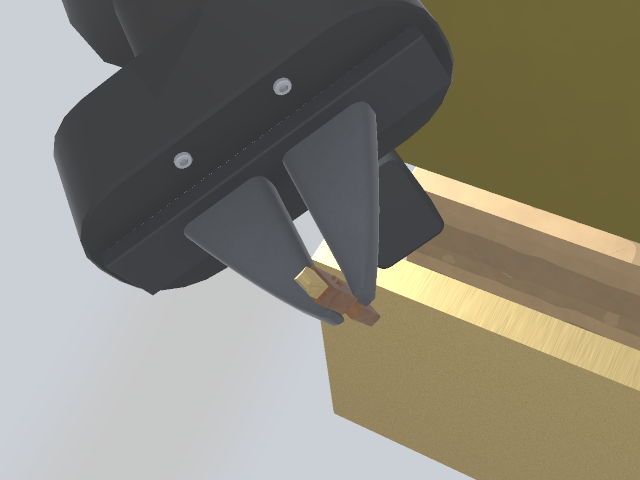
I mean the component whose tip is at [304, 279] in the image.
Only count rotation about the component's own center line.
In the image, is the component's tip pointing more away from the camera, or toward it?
toward
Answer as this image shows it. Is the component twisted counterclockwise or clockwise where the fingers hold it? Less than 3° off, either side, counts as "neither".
counterclockwise
